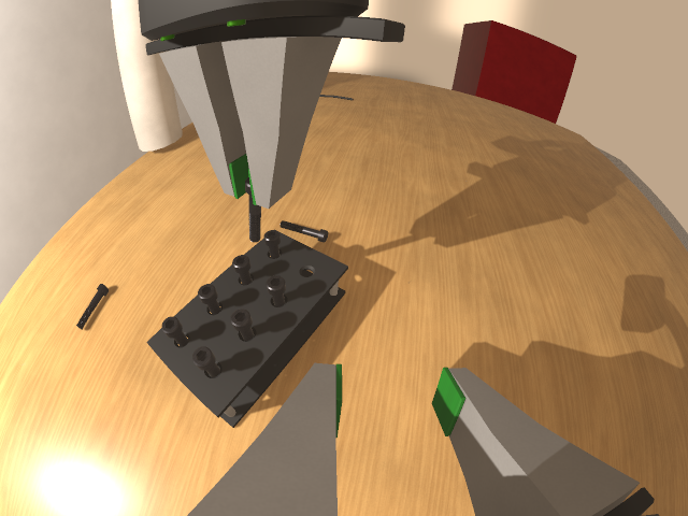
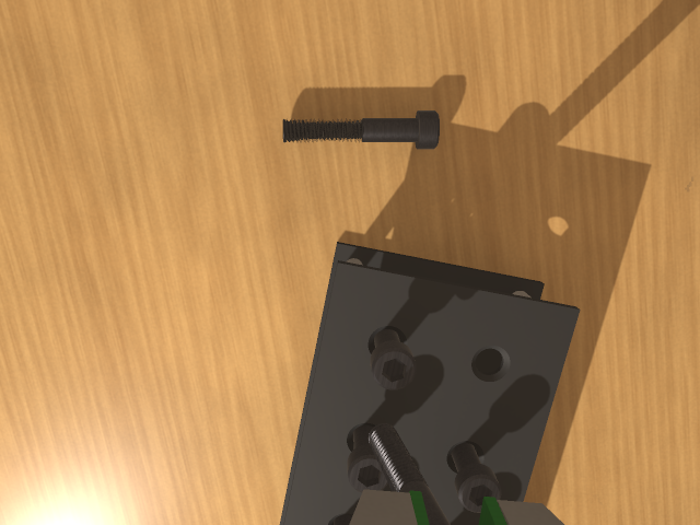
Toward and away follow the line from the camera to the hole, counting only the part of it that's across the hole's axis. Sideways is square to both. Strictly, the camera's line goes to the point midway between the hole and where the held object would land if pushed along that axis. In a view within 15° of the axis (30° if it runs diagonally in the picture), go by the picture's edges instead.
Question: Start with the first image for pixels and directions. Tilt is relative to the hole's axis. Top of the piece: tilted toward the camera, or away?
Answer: Toward
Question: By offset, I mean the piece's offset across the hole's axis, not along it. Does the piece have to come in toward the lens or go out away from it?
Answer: in
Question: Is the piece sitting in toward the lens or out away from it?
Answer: out
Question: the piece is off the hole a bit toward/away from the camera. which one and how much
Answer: away, 9.7 mm
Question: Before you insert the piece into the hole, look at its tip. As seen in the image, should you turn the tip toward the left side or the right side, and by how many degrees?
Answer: The right side, 8 degrees
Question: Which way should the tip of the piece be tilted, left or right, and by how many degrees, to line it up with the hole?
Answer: Right, 8 degrees
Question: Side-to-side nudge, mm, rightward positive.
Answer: 25.8 mm
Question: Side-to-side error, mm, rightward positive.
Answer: -25.8 mm
